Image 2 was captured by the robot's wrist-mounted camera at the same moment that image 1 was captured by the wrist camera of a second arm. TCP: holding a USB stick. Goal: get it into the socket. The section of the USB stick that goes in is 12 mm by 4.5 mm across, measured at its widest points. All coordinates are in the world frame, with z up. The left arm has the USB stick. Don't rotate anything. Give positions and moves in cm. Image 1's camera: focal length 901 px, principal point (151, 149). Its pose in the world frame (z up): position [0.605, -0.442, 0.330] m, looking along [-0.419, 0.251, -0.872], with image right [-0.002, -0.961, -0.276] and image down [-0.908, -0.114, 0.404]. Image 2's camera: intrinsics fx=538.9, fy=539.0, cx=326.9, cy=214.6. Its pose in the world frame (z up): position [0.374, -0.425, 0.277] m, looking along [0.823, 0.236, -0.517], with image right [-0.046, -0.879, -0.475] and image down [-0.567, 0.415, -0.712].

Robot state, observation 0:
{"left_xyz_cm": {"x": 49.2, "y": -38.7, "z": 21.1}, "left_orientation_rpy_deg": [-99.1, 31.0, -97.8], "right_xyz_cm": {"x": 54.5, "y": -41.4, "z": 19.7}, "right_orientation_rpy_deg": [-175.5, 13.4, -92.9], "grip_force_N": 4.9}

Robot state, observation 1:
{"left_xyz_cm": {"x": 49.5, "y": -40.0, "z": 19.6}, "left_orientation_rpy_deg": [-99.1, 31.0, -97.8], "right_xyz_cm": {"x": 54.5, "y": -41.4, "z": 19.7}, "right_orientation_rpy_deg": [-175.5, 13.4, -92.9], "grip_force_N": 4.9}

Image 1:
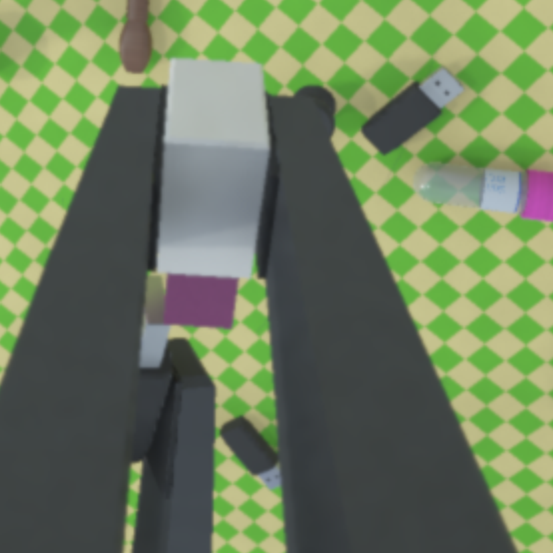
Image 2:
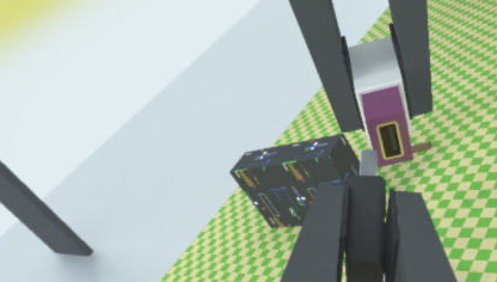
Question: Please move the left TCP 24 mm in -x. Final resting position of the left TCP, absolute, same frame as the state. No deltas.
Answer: {"x": 47.1, "y": -40.0, "z": 19.6}
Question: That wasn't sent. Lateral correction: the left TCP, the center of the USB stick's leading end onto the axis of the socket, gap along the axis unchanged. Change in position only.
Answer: {"x": -0.1, "y": -0.8, "z": 0.0}
